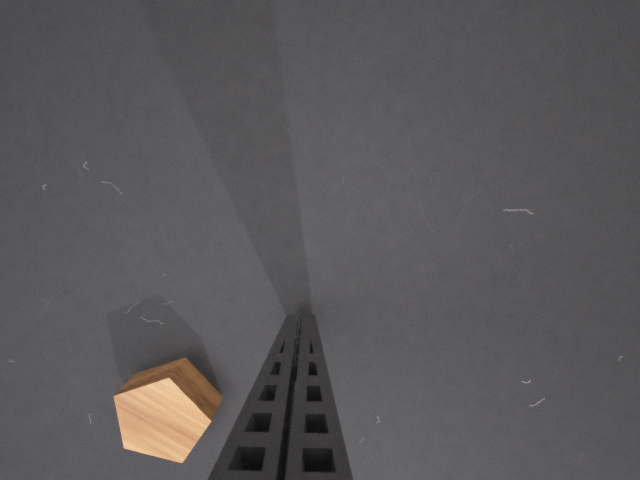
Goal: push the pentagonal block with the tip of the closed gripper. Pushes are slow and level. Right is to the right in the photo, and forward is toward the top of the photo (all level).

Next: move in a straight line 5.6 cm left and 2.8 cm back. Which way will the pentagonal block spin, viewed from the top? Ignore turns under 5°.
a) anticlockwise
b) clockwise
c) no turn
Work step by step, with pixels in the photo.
The push goes from (301, 324) to (166, 387).
In the photo, it goes mostly left.
The center of mass is at (168, 409). Projected to the push's height, it's at (171, 405).
The push's line passes above the center of mass.
Pushing left, above the center of mass, turns it counterclockwise.
Answer: a

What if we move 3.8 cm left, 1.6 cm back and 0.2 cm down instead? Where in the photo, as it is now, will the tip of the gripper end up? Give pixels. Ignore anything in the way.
(210, 357)
